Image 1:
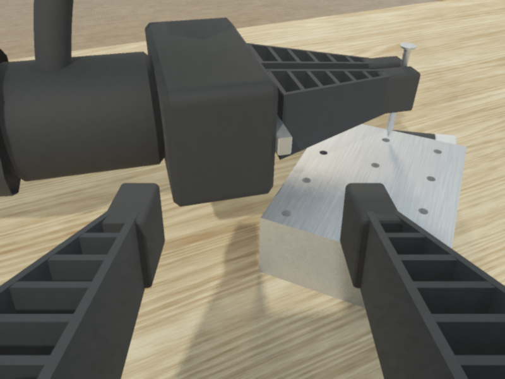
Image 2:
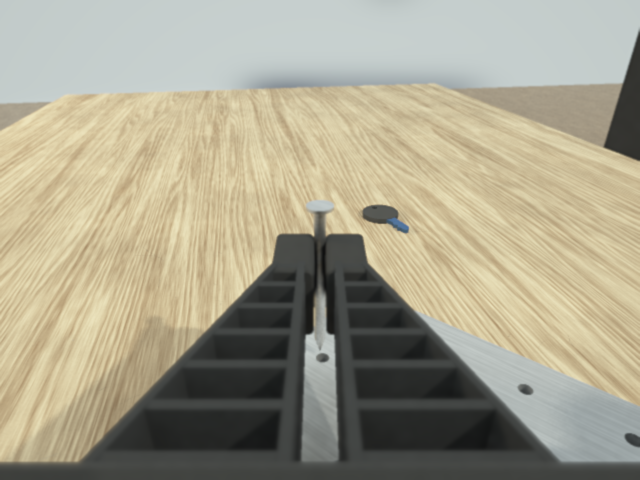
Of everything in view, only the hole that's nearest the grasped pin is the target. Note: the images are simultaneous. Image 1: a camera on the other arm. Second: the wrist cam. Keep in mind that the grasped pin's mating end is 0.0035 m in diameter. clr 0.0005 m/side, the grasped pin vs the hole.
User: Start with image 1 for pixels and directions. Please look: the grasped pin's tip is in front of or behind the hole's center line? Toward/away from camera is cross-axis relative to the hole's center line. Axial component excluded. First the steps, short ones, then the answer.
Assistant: Image 1: tip at [388, 135], hole at [385, 140]
Image 2: tip at [319, 350], hole at [322, 357]
Let g be the gap along the axis, d the offset away from image 1's camera, and s the offset to the right in image 1
s ≈ 0.7 mm
In image 1 it looks 2.5 mm out along the axis: 0.87 g + 0.49 d = 2.5
In image 2 it looks -0.9 mm across the axis (right is positive): -0.83 d + 0.55 s = -0.9
Solving: g = 2.0 mm, d = 1.5 mm
So: Behind
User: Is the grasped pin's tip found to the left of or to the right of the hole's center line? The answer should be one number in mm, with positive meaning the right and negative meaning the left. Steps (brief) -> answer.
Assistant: Tip at [388, 135], hole at [385, 140]
Gap along the axis ≈ 2.0 mm
Pushed straight in, it lands at [387, 139]
Its miss has a component of 1.3 px to the right
Scale that way ≈ 1.84 px/mm
Offset = 1.3 / 1.84 = 0.7 mm
So: 0.7
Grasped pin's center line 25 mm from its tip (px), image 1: [397, 94]
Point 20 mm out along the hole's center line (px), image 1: [393, 107]
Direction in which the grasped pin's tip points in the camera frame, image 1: [-0.02, 0.80, 0.60]
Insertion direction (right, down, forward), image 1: [-0.02, 0.80, 0.60]
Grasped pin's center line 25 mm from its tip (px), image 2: [319, 286]
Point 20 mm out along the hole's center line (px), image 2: [322, 308]
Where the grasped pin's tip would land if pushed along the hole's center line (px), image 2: [319, 354]
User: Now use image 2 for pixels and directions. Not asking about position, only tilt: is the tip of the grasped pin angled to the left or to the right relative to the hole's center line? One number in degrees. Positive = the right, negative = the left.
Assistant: 0
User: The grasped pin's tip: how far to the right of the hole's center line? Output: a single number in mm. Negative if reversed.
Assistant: -0.9
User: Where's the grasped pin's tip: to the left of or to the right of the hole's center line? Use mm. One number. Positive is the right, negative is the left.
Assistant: -0.9
